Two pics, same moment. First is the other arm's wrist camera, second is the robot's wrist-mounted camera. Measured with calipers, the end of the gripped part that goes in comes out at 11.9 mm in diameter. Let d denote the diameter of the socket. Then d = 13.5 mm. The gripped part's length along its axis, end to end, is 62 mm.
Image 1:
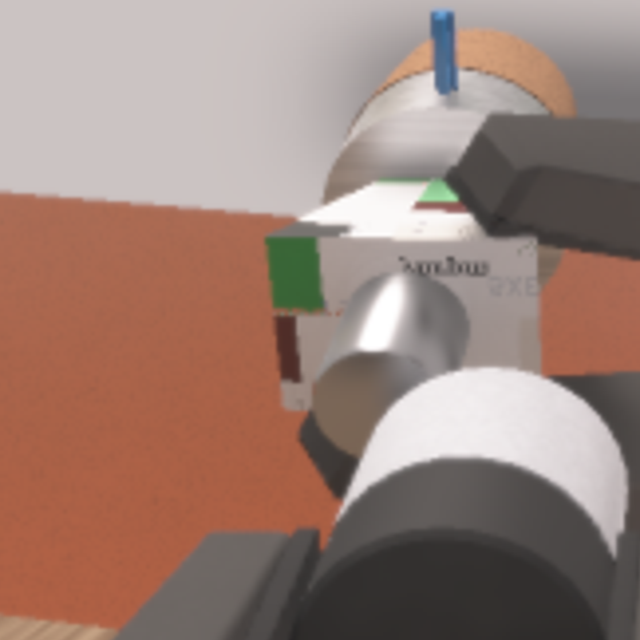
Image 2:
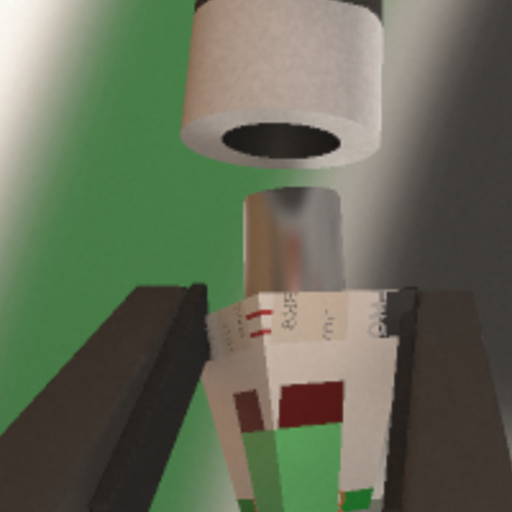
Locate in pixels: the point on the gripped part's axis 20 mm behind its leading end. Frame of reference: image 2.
(298, 370)
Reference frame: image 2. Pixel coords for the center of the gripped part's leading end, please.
(291, 197)
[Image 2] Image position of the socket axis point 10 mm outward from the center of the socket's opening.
(275, 230)
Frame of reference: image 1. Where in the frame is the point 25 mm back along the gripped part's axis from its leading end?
(429, 264)
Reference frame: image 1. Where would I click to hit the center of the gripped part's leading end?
(378, 407)
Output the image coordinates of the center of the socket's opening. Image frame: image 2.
(281, 141)
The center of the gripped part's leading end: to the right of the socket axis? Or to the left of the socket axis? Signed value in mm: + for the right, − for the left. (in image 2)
1.6
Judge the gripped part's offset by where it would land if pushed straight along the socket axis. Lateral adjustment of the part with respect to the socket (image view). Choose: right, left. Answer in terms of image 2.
Left
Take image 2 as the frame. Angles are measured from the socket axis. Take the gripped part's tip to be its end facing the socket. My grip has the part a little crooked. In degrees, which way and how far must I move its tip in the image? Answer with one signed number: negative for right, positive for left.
-5.6°
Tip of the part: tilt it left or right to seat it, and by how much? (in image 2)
Right by 5.6°
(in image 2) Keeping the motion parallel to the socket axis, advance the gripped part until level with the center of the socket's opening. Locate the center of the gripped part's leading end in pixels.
(293, 170)
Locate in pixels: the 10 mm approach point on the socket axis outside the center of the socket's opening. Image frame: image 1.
(509, 428)
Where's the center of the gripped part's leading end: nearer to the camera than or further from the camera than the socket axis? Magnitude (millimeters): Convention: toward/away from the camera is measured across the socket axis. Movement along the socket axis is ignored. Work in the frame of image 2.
11.6 mm further
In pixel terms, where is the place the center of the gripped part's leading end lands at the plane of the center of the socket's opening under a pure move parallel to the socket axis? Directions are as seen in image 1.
(370, 426)
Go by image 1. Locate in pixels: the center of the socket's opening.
(494, 487)
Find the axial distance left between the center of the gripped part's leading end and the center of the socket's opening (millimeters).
3.3
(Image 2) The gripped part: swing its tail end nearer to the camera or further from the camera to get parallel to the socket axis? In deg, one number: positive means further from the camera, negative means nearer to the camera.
-2.0
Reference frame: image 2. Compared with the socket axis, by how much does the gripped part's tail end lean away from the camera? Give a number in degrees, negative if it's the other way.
2.0
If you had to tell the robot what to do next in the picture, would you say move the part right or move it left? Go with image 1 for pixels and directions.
I'd say move it right.
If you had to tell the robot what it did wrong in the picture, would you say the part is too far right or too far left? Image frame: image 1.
I'd say it's too far left.
